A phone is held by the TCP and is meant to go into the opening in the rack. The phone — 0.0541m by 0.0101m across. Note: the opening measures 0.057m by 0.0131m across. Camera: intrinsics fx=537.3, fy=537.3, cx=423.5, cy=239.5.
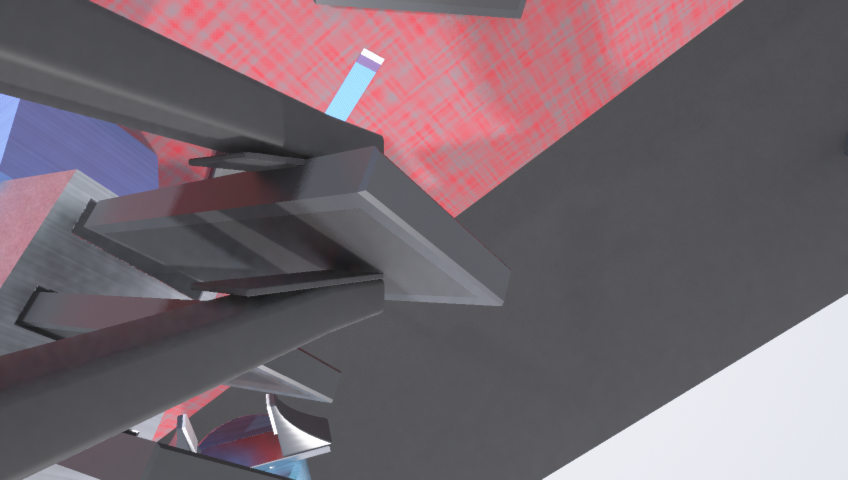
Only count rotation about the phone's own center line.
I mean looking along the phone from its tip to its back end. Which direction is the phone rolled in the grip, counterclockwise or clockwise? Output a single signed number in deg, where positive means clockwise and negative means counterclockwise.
-29
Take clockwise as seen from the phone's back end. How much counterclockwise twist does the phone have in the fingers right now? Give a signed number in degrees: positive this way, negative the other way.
-29
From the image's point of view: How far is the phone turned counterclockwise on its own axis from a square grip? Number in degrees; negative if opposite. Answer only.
-29
